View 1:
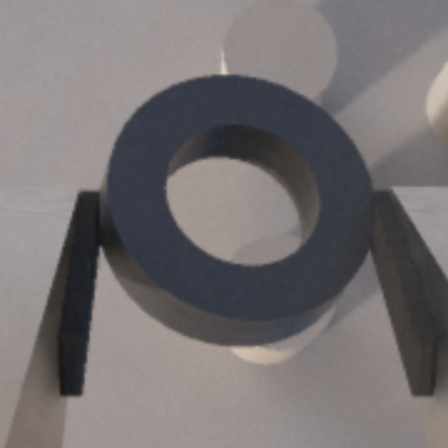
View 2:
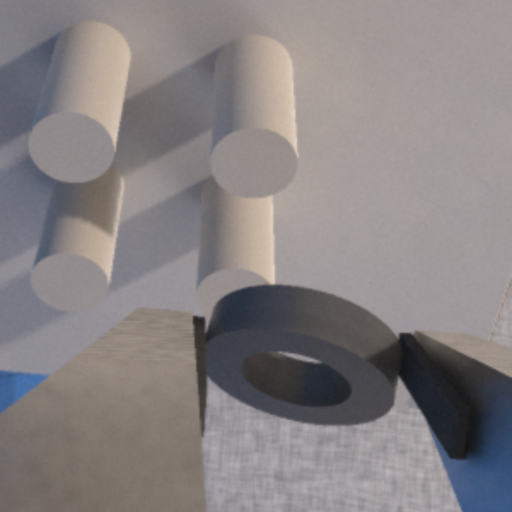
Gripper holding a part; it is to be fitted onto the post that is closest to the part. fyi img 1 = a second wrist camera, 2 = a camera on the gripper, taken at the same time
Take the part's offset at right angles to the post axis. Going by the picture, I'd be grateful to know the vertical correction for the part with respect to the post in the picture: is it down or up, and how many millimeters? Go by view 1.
Down, 2.8 mm
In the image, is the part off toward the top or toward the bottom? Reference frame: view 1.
Top
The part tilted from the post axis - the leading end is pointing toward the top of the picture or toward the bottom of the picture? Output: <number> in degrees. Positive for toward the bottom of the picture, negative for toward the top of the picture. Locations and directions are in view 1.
18
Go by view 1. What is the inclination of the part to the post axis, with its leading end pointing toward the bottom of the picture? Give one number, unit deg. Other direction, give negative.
18
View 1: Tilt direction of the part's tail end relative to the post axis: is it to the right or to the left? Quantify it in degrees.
right, 11 degrees
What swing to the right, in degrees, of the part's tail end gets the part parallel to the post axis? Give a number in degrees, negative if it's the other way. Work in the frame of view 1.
-11
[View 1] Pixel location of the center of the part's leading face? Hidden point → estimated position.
(227, 224)
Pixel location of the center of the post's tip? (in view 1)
(279, 292)
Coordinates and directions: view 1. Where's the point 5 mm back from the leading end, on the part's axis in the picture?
(240, 198)
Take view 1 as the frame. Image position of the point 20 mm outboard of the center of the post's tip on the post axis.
(292, 270)
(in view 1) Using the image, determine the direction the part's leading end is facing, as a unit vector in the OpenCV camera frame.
[-0.19, 0.44, 0.88]
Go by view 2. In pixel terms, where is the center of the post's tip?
(253, 163)
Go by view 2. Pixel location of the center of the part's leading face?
(305, 335)
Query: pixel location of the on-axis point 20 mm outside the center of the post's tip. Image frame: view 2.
(254, 259)
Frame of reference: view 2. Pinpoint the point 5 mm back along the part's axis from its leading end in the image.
(296, 373)
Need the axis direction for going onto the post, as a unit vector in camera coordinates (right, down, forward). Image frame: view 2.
[0.08, -0.60, 0.79]
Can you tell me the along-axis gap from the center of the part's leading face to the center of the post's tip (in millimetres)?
29.8 mm
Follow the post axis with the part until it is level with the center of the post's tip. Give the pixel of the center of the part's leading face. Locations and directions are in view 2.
(296, 183)
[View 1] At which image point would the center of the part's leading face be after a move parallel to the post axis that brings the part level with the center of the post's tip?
(218, 265)
